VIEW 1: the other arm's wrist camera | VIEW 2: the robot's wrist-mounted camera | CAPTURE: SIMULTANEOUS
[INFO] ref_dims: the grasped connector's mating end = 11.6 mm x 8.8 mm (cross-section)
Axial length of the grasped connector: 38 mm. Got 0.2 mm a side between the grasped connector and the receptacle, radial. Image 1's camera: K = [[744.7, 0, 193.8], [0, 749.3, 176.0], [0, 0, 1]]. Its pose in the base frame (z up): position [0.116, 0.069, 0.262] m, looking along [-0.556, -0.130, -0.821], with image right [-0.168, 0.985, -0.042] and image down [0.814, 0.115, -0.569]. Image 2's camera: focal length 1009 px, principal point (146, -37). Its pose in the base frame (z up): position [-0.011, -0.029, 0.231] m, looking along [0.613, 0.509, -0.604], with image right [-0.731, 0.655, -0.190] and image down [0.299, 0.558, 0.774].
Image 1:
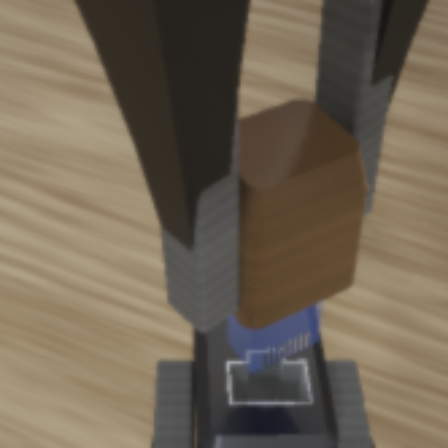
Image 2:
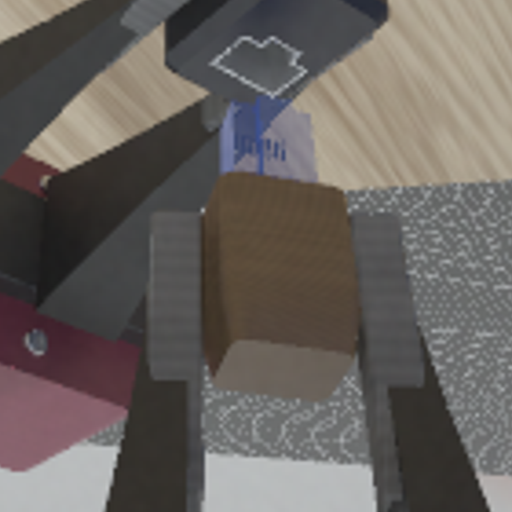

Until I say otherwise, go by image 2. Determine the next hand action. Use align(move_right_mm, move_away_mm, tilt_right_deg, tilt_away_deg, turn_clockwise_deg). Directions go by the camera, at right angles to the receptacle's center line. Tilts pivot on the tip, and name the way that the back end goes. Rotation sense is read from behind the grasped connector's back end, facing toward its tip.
align(0.0, 0.0, 2, 2, 26)
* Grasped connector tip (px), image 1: (273, 342)
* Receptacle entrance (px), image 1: (268, 382)
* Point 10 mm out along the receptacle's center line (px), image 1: (273, 343)
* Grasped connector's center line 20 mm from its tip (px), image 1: (277, 248)
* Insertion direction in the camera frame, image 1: [0.00, 0.75, 0.66]
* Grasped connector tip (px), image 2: (265, 120)
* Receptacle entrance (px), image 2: (259, 67)
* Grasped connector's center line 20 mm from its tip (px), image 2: (273, 239)
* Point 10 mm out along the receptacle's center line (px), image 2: (264, 119)
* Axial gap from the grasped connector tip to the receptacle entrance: 10.3 mm
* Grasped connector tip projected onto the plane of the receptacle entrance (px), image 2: (259, 66)
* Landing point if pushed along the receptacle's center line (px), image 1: (268, 382)
